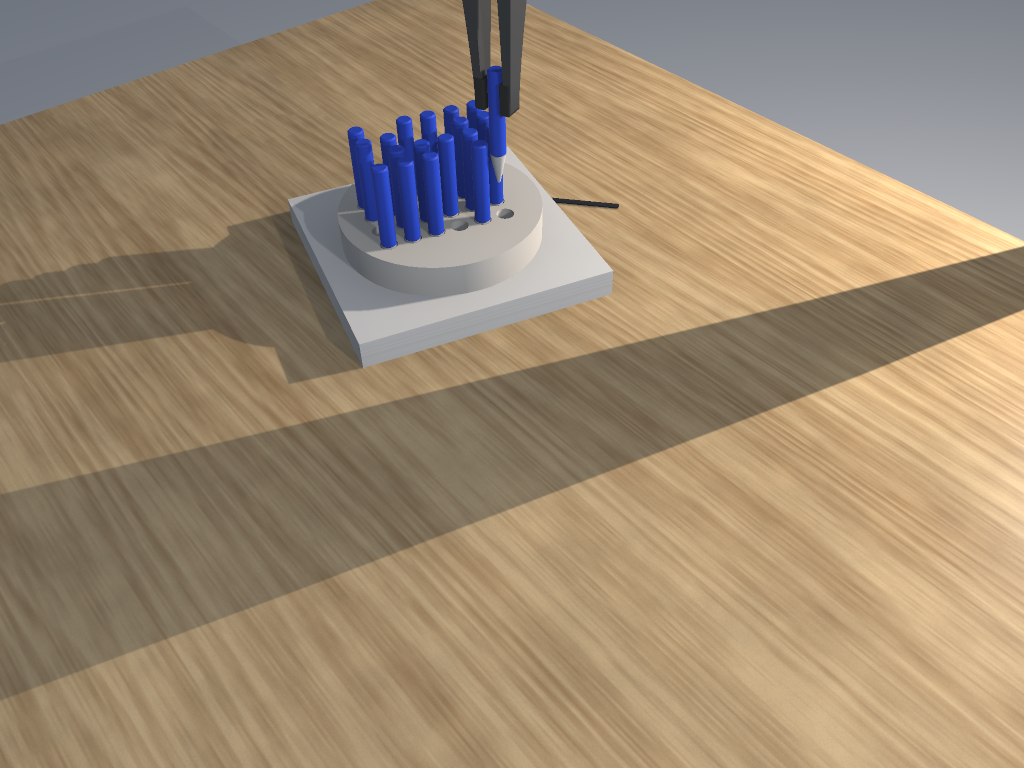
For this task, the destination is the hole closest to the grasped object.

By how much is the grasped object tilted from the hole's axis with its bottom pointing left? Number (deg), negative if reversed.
0
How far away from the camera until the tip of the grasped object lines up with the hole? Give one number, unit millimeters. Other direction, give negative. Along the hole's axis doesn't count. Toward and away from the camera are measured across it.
2
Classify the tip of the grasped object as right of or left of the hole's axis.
left
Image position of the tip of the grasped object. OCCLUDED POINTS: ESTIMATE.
[499, 181]
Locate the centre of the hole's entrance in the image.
[505, 213]
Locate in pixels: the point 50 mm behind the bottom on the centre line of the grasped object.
[496, 112]
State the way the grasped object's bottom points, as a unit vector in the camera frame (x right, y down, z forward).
[0.02, 0.72, 0.69]
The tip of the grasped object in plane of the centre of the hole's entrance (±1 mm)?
no
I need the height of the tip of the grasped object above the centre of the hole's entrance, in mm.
27 mm
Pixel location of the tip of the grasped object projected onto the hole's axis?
[504, 179]
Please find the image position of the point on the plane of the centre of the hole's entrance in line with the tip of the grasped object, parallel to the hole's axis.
[500, 215]
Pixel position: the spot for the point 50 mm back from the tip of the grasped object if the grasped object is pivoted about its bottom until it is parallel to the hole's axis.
[497, 112]
